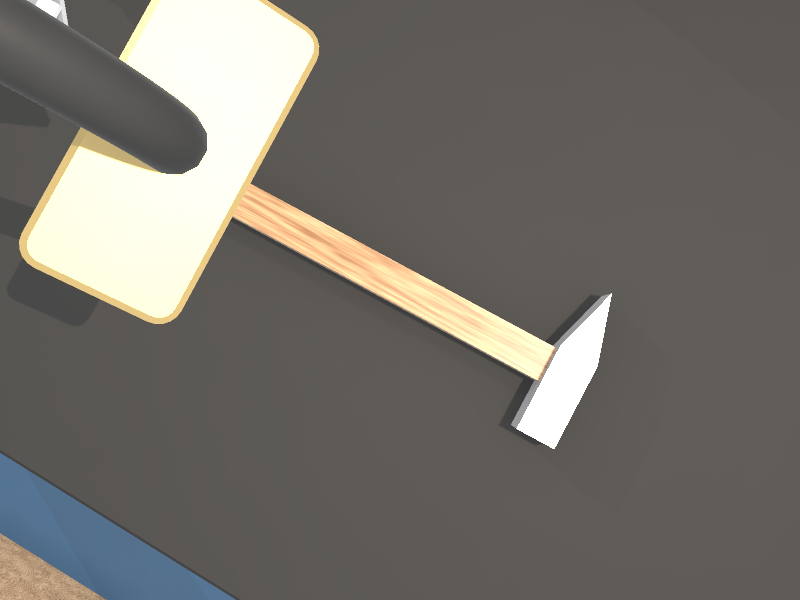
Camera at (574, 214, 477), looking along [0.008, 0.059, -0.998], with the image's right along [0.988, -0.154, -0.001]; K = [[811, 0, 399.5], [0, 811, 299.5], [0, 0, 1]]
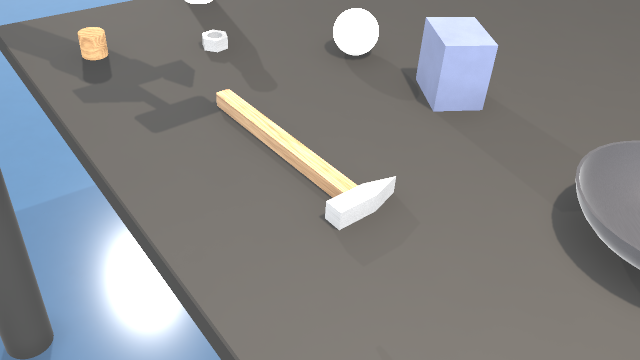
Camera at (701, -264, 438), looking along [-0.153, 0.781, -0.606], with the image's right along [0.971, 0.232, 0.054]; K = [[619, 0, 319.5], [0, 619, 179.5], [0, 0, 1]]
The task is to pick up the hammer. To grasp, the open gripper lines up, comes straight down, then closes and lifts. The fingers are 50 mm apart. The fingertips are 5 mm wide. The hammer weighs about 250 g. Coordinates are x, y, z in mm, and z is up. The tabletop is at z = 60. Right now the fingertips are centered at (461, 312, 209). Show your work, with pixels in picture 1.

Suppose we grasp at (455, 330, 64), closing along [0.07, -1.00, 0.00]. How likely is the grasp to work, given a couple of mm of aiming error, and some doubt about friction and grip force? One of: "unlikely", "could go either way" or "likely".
Open fingertips: (127, 114) and (146, 208)
Their height above the table: 4 mm
Way in: clear.
The fingers overlap it by 12 mm from their tips.
They meet a corner or a slope.
That's too steep for friction to hold.
Answer: unlikely
